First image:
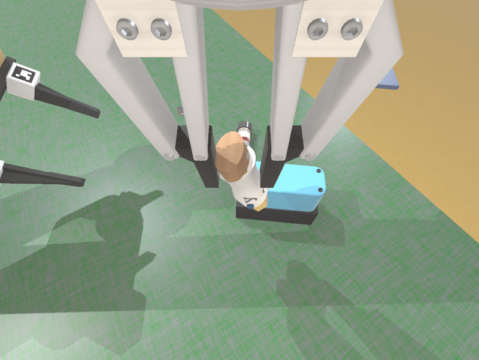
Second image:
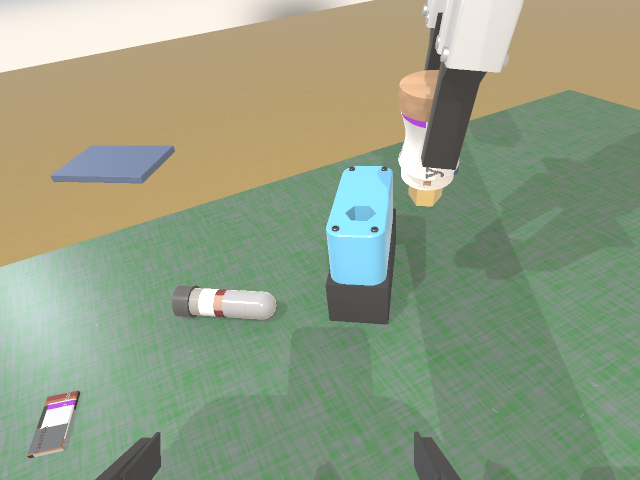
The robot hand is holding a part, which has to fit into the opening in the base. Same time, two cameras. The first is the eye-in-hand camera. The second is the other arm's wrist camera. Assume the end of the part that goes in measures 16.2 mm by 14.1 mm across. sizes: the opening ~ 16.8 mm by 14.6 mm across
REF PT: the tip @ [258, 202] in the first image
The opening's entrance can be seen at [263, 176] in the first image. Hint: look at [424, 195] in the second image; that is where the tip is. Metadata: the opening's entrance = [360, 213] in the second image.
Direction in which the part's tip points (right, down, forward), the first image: [0.32, 0.51, 0.80]
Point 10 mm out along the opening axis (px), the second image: [359, 197]
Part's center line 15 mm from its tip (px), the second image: [426, 175]
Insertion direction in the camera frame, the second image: [0.09, 0.81, 0.58]
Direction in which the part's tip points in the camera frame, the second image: [0.11, 0.57, 0.82]
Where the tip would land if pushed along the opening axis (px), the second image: [423, 217]
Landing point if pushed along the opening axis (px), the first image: [257, 209]
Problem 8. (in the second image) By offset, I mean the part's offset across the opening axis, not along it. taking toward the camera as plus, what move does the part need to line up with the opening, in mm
-5 mm
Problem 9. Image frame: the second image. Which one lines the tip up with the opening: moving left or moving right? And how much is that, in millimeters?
Left, 33 mm
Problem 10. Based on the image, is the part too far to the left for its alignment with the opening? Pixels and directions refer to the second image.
No
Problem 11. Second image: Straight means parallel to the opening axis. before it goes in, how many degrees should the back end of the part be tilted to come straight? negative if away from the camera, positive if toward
-19°
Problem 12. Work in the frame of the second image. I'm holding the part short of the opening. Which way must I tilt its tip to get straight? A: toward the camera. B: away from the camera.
A
